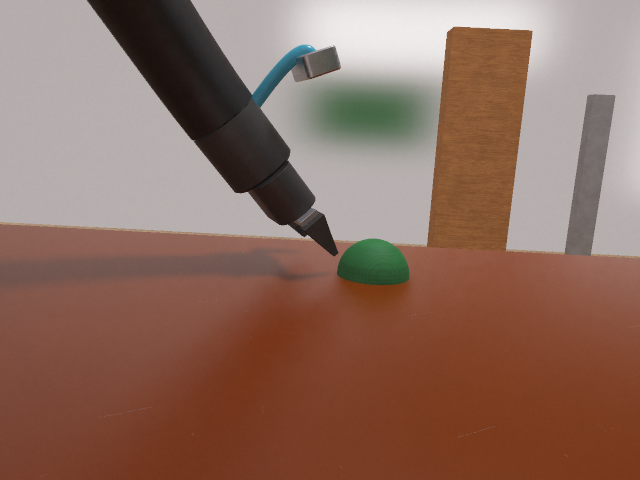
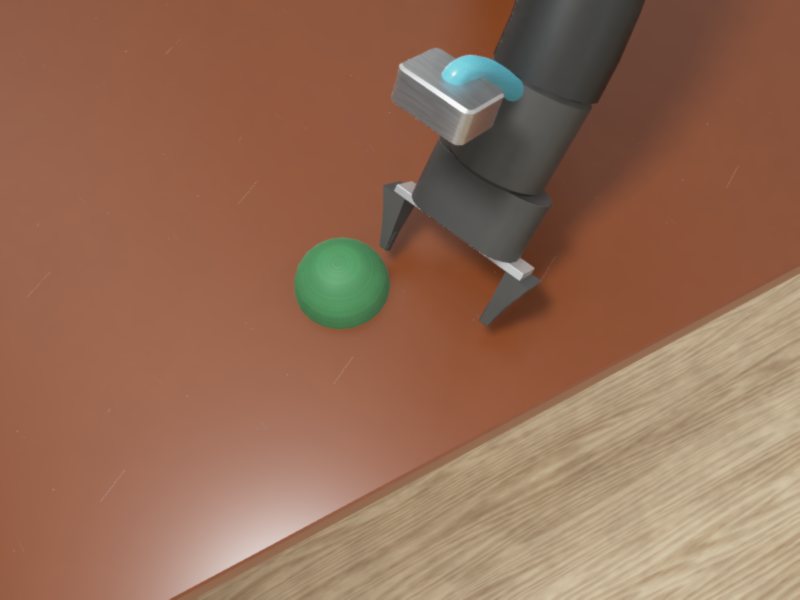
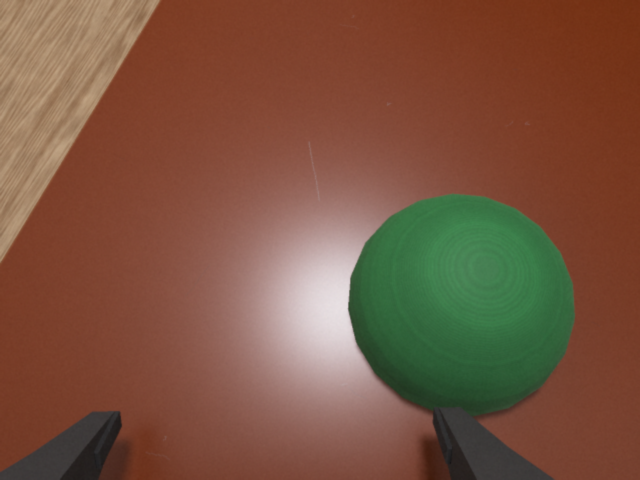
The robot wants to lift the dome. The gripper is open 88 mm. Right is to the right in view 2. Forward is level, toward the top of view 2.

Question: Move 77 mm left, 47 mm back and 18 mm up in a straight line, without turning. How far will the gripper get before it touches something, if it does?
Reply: About 9 mm
